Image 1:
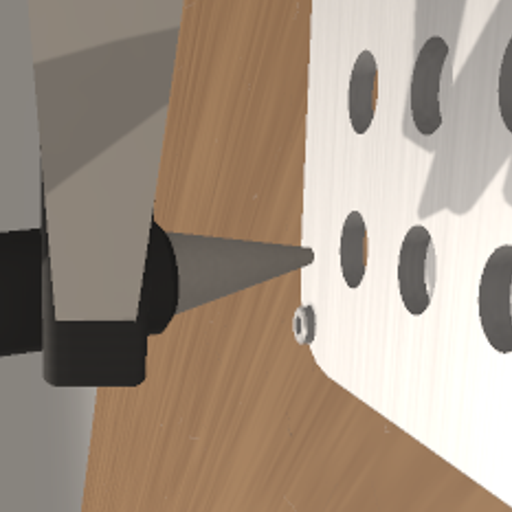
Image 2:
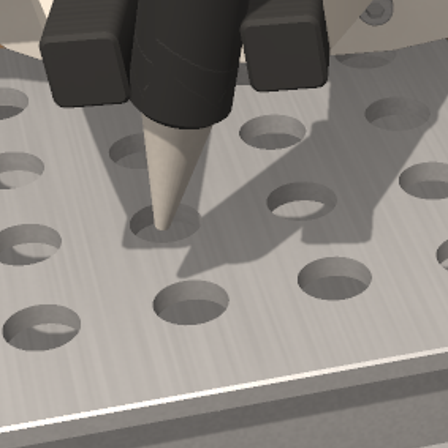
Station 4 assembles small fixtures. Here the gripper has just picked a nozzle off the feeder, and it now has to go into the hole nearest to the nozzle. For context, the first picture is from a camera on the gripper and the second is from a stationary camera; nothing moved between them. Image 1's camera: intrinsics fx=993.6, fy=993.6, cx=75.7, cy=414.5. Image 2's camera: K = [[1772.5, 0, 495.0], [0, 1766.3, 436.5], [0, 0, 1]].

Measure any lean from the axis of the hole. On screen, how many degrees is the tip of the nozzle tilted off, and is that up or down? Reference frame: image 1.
5°, up

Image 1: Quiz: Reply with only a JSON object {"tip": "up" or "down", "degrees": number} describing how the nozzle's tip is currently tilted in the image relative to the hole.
{"tip": "up", "degrees": 5}

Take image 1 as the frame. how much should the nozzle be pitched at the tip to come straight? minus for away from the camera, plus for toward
+11°

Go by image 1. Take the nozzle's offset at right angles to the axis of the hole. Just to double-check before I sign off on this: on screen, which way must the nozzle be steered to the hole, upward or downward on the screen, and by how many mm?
Downward, 1.8 mm

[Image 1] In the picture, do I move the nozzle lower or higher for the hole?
Move it lower in the picture.

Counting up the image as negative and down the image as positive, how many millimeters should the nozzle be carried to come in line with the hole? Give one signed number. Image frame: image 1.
+1.8 mm

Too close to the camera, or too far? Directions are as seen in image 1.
Too far.

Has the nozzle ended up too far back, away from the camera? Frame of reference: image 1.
Yes
